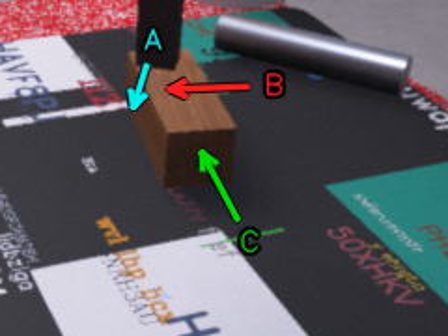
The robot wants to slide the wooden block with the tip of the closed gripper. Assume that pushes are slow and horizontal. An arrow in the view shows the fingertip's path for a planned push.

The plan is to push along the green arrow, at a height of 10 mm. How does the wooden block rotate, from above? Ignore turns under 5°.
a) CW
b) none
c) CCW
b
